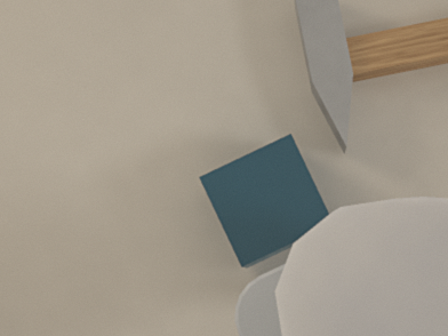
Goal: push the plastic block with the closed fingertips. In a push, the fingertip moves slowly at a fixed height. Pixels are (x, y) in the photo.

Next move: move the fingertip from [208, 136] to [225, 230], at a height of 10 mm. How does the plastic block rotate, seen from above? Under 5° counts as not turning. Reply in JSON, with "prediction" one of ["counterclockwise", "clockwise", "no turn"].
{"prediction": "counterclockwise"}

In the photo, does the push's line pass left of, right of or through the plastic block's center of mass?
Left of it

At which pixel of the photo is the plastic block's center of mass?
[268, 203]

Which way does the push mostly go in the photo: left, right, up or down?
down
